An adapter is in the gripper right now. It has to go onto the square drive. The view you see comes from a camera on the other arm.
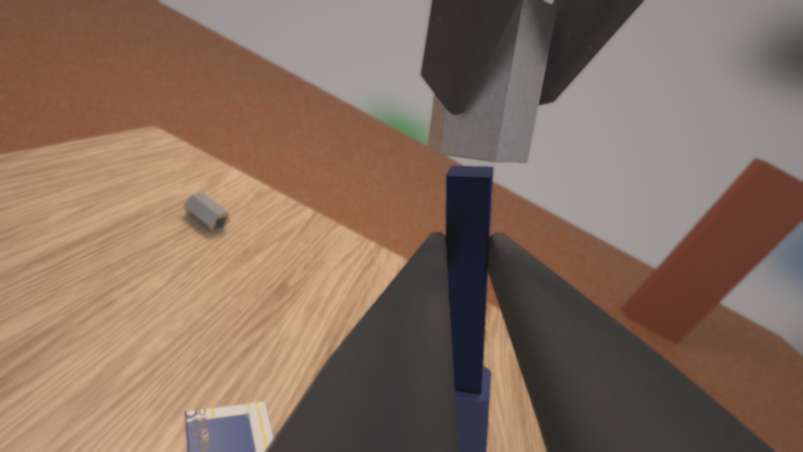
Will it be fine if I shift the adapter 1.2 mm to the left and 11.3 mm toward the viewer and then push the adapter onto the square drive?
Not yet. That move goes the wrong way. Tilt the adapter's tail end 7° to the left and 7° toward the viewer, pivoting on its leading end. Turn it 24° clockwise, as seen from its tail end. Shift the adapter 1.2 mm to the left and 11.3 mm away from the viewer. Then guide it straight on.
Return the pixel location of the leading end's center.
(475, 155)
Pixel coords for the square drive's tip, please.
(470, 171)
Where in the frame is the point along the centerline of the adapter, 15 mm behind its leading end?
(485, 94)
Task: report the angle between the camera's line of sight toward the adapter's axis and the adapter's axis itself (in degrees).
85
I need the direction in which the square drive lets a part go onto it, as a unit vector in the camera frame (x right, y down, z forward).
[0.03, 0.93, 0.37]
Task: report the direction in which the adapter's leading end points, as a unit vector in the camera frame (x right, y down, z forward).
[-0.11, 0.96, 0.27]
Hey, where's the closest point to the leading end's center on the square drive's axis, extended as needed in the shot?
(471, 146)
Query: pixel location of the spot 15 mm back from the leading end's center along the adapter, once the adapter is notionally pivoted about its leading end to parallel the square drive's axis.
(477, 94)
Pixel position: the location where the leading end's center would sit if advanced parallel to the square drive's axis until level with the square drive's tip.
(474, 181)
